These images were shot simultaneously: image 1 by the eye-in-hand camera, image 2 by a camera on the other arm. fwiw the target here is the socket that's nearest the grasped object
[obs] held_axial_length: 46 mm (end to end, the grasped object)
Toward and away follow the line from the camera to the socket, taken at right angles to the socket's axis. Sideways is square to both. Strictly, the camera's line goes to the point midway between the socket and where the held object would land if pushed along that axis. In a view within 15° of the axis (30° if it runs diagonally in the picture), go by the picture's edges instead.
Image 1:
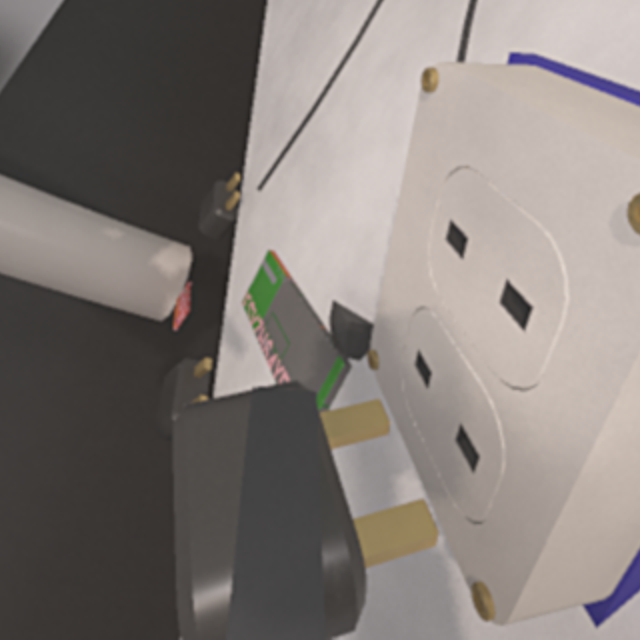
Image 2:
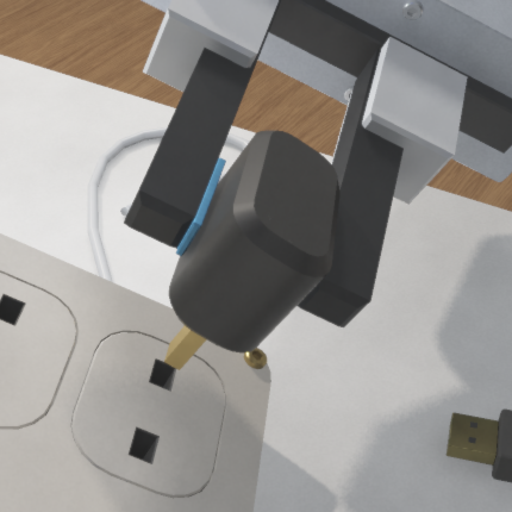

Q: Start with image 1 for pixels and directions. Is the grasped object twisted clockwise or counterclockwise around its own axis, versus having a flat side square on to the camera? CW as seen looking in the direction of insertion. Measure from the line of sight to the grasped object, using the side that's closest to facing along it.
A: Counterclockwise
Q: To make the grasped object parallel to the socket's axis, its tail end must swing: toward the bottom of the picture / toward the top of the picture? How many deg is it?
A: Up, 5°
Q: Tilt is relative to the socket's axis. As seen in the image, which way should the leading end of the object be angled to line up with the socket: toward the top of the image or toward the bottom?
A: bottom
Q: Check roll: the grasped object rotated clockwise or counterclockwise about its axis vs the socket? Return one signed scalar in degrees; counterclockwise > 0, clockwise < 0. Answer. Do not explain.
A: -2
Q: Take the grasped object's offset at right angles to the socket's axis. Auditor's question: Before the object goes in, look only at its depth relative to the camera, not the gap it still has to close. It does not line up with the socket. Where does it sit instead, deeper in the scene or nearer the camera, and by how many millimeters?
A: Nearer the camera, 8.7 mm
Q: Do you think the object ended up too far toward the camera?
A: Yes
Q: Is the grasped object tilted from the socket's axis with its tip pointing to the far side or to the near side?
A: Near side
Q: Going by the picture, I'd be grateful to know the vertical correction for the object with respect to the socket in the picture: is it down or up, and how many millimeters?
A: Up, 10.0 mm
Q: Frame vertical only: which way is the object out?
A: Toward the bottom
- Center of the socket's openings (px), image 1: (443, 405)
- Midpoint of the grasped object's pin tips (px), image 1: (406, 463)
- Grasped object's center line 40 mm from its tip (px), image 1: (211, 517)
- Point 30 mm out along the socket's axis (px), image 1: (322, 422)
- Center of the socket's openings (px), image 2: (154, 408)
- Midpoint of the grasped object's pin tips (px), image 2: (183, 325)
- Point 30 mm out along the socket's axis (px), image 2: (205, 328)
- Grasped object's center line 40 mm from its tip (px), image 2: (282, 208)
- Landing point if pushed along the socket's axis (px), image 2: (158, 365)
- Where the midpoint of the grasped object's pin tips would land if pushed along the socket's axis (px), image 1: (473, 452)
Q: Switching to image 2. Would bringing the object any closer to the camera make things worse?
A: No
